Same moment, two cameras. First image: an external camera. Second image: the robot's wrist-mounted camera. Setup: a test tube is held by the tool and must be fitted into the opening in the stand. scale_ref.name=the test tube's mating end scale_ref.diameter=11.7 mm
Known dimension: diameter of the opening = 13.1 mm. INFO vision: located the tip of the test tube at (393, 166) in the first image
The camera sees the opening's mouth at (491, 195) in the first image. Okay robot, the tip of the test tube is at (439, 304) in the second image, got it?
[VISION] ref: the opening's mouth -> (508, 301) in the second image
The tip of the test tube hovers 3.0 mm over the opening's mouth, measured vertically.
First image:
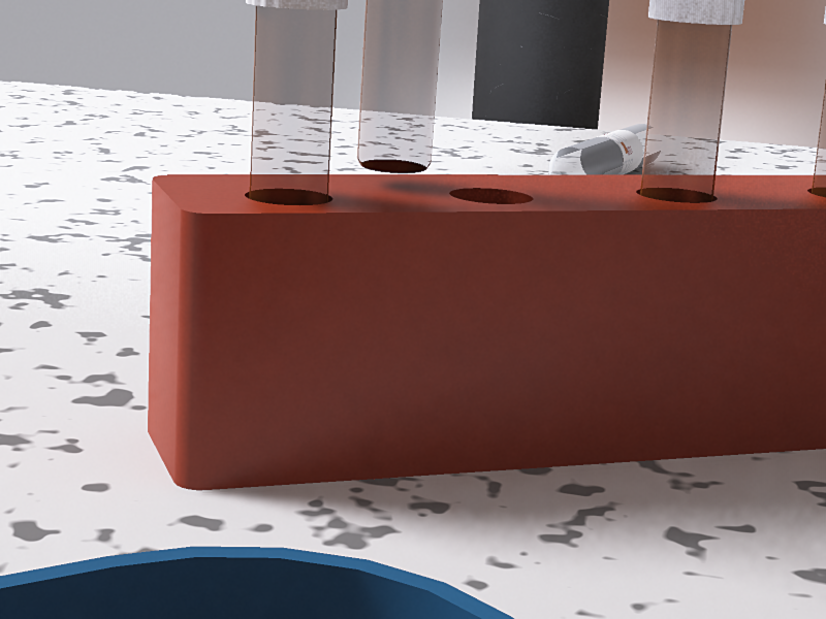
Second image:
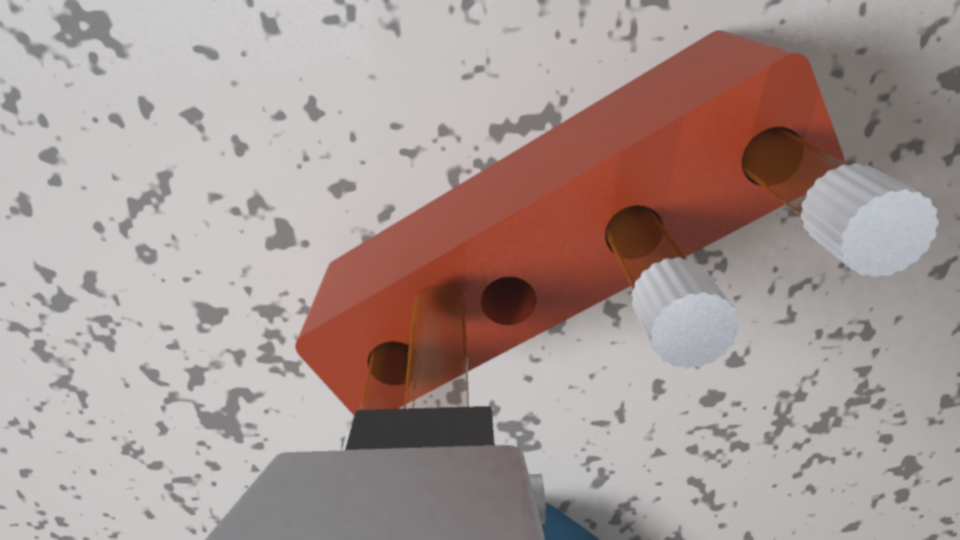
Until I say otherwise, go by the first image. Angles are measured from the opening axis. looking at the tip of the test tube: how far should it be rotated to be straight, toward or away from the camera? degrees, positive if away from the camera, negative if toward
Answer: -2°
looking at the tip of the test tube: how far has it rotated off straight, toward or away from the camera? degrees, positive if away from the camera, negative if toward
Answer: +2°
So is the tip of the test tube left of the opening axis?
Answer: Yes
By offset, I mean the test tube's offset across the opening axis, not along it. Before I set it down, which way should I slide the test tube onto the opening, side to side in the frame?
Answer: Right
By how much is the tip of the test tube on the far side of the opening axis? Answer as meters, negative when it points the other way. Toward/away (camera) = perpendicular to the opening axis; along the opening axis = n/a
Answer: 0.004
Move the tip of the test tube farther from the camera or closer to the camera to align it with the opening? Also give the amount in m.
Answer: Closer, 0.004 m
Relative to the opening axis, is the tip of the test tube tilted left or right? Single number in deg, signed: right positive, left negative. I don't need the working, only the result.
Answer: 0
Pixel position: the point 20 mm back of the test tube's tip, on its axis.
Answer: (401, 38)
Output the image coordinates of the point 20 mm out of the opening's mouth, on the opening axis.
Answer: (500, 66)
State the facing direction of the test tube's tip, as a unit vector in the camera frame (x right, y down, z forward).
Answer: [-0.07, 0.95, 0.29]
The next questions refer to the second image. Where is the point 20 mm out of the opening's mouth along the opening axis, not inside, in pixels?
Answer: (515, 349)
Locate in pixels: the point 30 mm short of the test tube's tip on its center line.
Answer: (437, 389)
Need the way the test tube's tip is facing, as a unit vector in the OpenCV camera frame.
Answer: [-0.04, -0.48, 0.88]
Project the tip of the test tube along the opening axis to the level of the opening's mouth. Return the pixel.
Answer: (439, 298)
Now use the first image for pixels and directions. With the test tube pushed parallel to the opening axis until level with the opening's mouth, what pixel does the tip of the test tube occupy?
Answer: (392, 184)
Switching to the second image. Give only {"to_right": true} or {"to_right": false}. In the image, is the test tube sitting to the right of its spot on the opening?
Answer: {"to_right": false}
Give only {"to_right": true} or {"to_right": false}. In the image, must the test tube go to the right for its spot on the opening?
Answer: {"to_right": true}
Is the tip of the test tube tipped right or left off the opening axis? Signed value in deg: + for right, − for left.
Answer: -1
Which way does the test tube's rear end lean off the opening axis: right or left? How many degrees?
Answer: Right, 1°
